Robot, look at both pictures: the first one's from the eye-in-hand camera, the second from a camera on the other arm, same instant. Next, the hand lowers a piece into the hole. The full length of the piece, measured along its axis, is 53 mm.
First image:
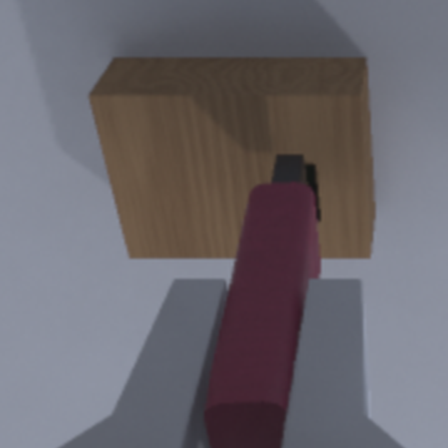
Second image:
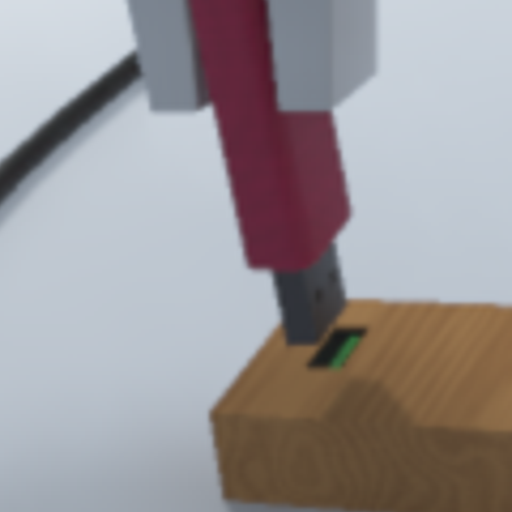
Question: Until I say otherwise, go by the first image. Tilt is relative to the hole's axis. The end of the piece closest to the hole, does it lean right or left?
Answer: It leans left.
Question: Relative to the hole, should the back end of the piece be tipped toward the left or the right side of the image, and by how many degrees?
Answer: Toward the left side, 3 degrees
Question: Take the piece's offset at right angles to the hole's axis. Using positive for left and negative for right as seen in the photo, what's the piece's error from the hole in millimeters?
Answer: +2.1 mm
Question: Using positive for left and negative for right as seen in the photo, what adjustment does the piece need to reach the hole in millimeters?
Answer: -2.1 mm
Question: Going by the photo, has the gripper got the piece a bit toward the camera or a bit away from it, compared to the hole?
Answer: A bit toward the camera, 6.1 mm.
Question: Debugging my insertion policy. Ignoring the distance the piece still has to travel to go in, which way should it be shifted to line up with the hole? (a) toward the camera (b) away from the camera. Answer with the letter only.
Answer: b
